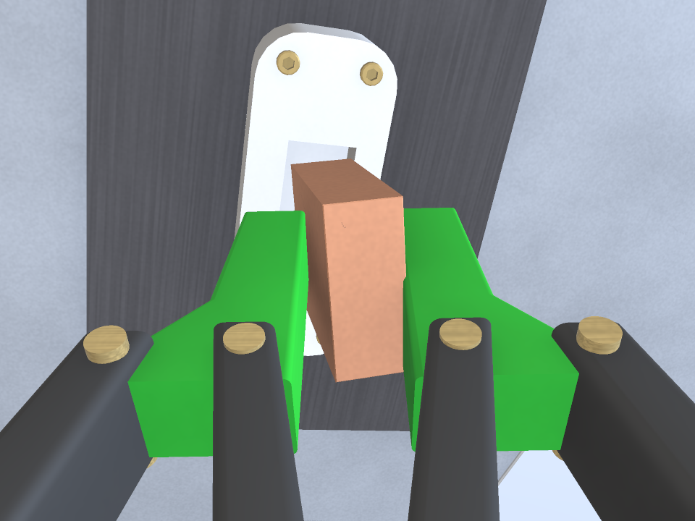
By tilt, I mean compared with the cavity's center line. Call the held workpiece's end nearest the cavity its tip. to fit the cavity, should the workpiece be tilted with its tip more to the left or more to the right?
right

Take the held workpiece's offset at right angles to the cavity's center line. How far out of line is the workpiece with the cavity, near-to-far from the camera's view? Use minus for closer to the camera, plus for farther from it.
-3.1 mm

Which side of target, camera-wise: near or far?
Near.

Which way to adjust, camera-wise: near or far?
Far.

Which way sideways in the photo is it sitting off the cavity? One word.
right

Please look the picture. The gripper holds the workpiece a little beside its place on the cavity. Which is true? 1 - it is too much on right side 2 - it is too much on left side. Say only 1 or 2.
1

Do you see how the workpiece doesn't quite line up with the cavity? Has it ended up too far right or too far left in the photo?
It's ended up too far right.

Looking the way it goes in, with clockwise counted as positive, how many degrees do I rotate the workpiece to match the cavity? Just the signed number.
+11

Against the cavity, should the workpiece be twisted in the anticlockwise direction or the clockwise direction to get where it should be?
clockwise

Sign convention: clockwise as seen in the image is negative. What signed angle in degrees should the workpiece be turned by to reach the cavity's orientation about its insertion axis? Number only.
-11

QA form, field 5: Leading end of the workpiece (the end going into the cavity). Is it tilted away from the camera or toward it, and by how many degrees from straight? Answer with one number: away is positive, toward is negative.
9°

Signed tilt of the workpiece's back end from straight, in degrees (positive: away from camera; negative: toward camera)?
-9°

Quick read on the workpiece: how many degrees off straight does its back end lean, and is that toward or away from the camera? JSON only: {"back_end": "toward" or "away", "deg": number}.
{"back_end": "toward", "deg": 9}
